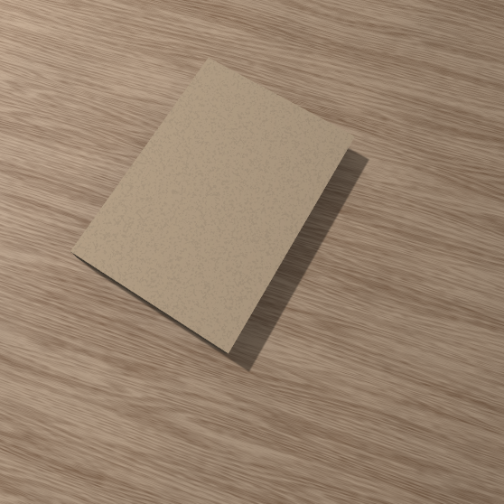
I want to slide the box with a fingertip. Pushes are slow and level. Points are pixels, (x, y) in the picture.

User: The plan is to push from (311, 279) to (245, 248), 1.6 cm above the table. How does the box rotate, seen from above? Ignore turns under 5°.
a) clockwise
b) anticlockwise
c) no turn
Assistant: a
